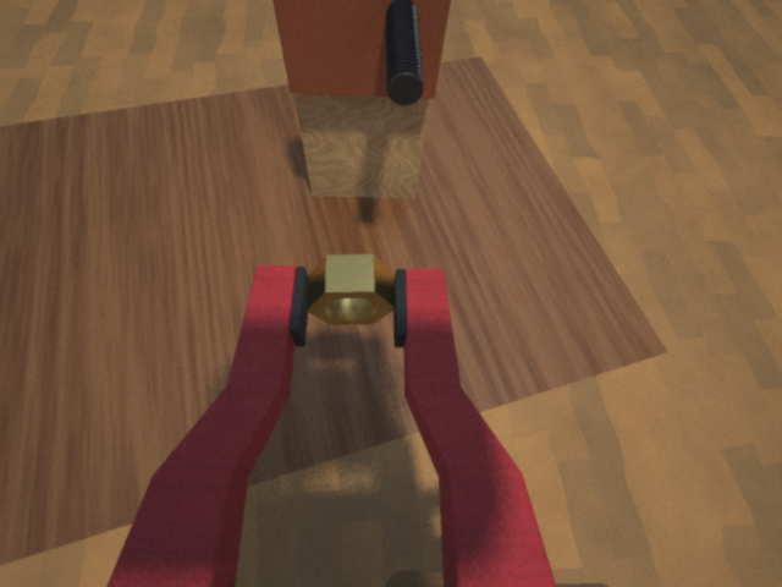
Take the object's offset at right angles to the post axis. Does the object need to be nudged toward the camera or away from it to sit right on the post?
Toward it
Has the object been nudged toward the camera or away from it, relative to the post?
Away from it
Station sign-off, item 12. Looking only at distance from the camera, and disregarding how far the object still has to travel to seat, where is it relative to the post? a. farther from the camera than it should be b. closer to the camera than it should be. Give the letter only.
a
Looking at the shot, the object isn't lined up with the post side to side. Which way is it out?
Left
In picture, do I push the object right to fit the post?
Yes
